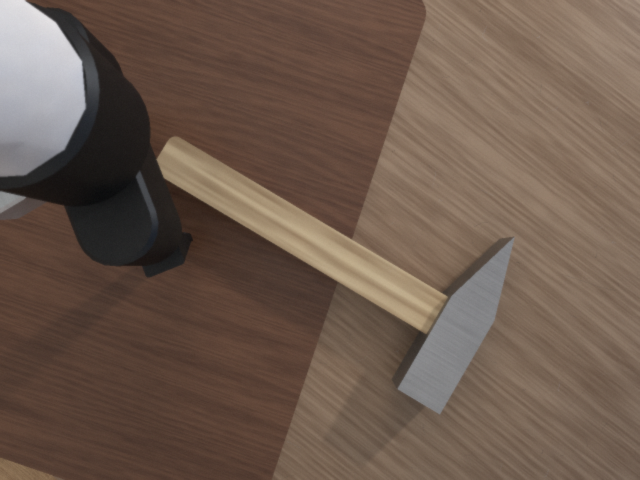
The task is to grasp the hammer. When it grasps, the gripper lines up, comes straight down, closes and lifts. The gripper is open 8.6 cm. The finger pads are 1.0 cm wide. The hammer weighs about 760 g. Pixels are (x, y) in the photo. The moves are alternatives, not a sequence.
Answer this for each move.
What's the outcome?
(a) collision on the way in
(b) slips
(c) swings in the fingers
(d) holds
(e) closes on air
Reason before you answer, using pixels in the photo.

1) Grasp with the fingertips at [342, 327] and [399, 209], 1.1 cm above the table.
Way in: clear.
The fingers overlap it by 1.2 cm from their tips.
Width at the pads: 2.8 cm
Once gripped, the pads press on it about 10° from head-on.
Weight: about 760 g
Center of mass: [436, 321], 5.3 cm horizontally from the middle of where it's gripped
That's more twist than the pads can resist.
Answer: c

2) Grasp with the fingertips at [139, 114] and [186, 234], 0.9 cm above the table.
Way in: clear.
The fingers overlap it by 1.3 cm from their tips.
They meet a corner or a slope.
That's too steep for friction to hold.
Answer: b
